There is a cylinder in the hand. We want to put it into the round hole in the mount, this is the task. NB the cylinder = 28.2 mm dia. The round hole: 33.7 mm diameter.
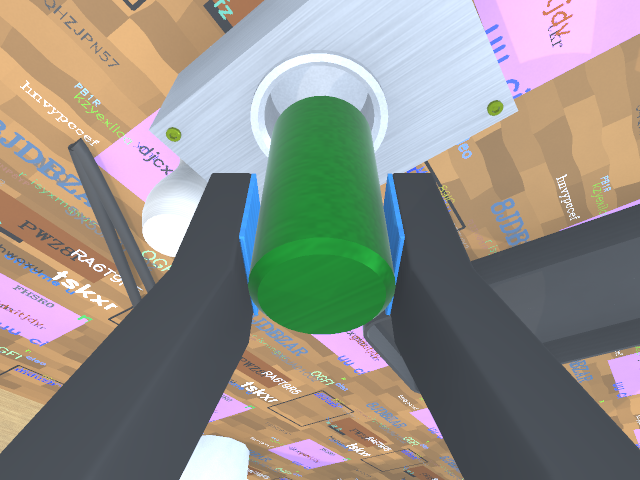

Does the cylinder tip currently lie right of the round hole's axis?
yes

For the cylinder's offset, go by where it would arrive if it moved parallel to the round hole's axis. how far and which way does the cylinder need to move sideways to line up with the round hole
0.6 mm left

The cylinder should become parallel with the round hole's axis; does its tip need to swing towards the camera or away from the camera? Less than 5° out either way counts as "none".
none

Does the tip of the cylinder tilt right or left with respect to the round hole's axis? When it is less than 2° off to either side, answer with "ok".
ok

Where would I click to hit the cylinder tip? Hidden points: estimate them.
[321, 139]

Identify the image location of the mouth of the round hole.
[319, 123]

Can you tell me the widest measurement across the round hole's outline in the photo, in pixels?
111

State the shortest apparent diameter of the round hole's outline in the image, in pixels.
100

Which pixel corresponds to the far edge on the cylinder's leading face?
[322, 174]

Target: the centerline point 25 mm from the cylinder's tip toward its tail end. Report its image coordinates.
[321, 194]

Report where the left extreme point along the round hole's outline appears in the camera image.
[264, 123]

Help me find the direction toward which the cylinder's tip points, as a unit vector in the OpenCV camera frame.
[0.00, -0.70, 0.72]

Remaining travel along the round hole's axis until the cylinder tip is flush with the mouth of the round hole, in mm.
11.1 mm

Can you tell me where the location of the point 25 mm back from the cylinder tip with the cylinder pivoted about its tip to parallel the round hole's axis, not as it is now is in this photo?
[322, 195]

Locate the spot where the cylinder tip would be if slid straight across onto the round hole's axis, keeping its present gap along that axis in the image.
[319, 143]

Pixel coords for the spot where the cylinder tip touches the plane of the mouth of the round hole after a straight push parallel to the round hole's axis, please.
[321, 119]
